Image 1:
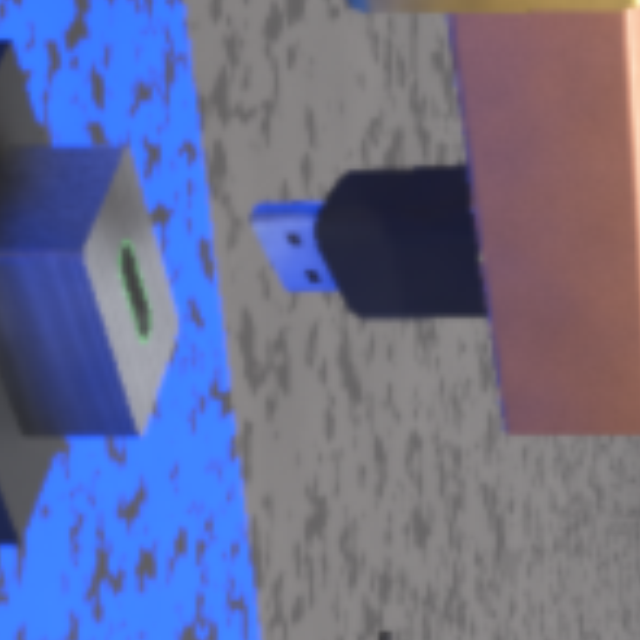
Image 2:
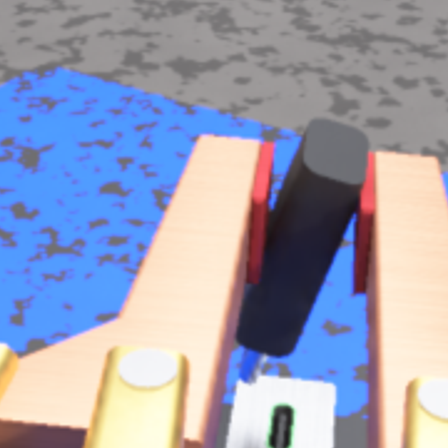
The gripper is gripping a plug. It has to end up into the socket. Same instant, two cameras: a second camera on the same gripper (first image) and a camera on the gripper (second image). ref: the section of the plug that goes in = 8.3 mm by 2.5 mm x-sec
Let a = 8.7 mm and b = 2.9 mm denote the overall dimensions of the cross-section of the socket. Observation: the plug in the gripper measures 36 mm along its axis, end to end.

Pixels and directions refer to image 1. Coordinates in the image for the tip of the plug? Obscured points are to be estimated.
(273, 248)
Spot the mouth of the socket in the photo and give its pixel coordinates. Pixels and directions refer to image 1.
(135, 291)
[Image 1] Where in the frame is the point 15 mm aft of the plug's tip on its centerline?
(444, 242)
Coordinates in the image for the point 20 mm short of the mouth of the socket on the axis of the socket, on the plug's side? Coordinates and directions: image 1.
(395, 289)
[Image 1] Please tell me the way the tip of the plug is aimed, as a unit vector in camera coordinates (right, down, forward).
[-0.90, 0.03, 0.43]
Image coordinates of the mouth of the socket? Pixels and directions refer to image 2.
(281, 427)
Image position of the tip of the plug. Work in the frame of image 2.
(250, 358)
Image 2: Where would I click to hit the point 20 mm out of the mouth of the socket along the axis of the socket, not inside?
(293, 290)
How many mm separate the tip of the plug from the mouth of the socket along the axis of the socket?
9.8 mm
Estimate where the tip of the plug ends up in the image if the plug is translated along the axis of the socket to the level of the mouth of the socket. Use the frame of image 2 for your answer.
(245, 424)
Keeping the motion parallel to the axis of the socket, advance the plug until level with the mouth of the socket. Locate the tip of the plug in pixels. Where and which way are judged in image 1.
(149, 249)
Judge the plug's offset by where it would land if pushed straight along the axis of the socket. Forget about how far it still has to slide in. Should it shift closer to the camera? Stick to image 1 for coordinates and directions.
Yes
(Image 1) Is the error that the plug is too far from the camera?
Yes
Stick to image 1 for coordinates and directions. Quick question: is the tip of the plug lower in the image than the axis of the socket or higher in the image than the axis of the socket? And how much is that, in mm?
higher, 3.2 mm
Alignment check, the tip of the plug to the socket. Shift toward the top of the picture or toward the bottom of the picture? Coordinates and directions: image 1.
down
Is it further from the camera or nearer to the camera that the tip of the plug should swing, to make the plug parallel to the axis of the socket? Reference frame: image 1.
nearer
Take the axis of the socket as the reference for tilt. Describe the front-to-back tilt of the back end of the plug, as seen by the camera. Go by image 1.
Leaning toward the camera
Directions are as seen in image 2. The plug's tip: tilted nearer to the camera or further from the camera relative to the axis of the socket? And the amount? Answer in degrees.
further, 14 degrees
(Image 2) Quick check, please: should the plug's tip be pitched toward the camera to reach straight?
Yes
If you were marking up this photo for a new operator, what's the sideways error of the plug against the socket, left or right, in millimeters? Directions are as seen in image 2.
Left, 4.6 mm
